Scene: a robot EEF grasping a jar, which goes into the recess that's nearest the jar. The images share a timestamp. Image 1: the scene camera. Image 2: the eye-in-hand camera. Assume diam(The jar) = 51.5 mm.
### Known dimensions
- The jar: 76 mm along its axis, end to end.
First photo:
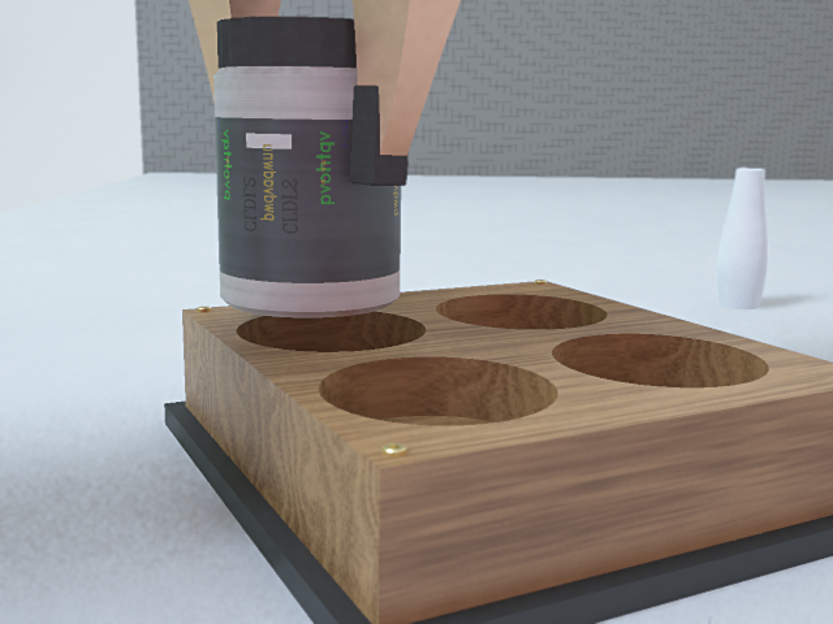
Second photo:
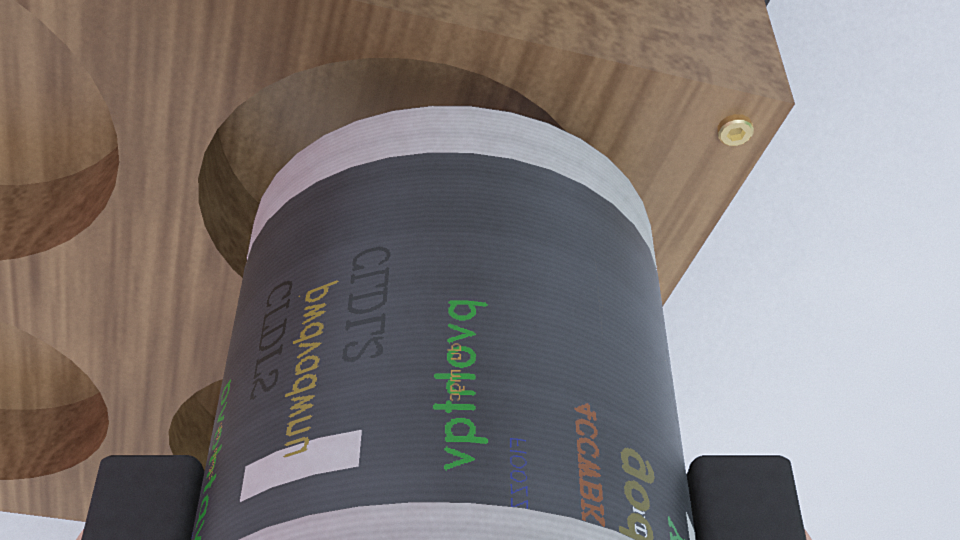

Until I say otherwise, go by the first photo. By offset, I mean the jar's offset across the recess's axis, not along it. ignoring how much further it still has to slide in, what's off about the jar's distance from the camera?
it's too far
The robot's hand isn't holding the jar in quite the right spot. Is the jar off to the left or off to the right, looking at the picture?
It's off to the left.
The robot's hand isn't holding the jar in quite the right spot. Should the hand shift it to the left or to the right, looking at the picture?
It should shift it to the right.
